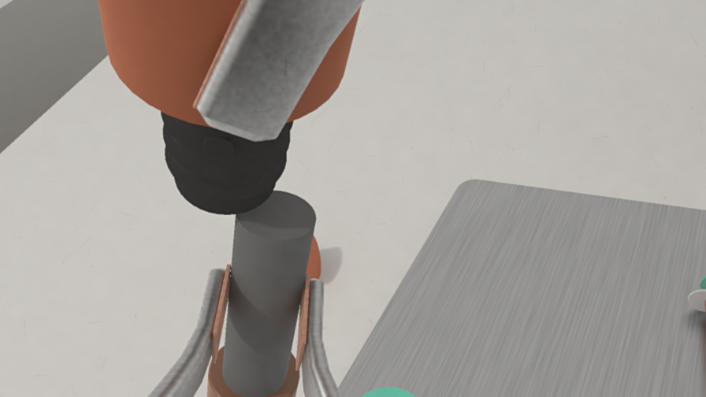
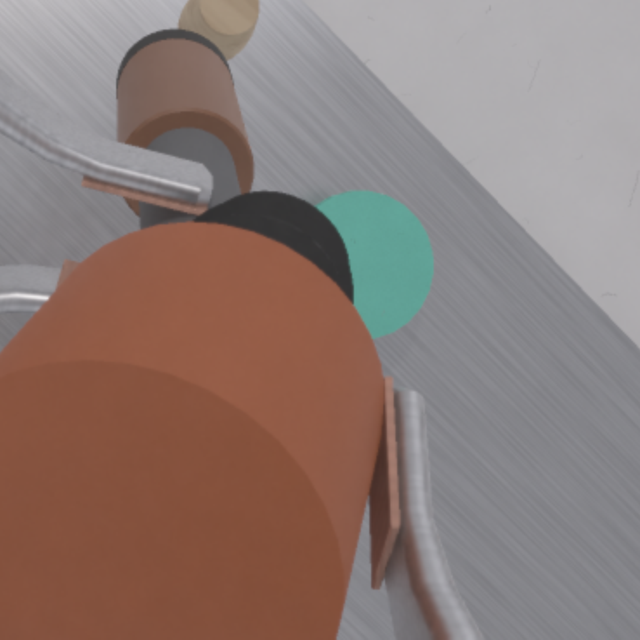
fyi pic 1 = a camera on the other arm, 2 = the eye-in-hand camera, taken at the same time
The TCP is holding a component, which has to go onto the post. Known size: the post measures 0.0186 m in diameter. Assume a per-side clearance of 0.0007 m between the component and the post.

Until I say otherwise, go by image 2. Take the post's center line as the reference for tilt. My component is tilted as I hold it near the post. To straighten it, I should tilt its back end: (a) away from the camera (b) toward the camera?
a
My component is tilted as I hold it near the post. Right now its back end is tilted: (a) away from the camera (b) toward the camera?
b
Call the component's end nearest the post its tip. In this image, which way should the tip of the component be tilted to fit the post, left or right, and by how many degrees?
Left, 17 degrees
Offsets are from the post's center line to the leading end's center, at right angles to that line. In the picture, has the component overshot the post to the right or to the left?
It has overshot to the right.
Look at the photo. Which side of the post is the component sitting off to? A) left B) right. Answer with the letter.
B
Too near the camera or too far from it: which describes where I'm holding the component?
Too near the camera.
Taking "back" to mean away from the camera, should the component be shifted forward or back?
back
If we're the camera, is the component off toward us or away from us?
toward us
